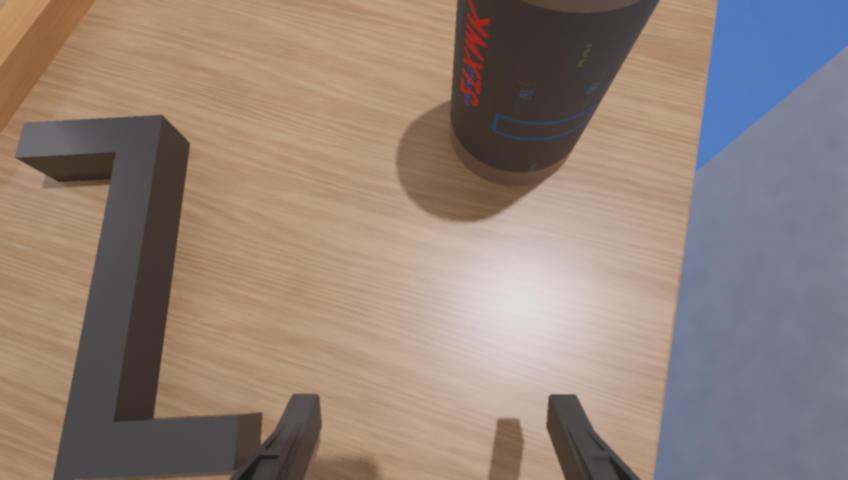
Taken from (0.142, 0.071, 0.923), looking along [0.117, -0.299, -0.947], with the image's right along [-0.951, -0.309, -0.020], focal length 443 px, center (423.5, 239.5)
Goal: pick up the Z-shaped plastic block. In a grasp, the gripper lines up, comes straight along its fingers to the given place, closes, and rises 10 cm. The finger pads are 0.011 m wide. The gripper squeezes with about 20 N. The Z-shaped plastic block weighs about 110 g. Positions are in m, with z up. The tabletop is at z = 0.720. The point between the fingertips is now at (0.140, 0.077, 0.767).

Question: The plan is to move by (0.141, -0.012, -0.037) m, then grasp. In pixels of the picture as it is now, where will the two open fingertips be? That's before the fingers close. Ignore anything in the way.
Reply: (63, 277) and (224, 277)

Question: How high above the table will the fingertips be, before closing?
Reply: 0.010 m

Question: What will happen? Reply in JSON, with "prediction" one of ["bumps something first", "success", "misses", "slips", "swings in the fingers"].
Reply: {"prediction": "success"}
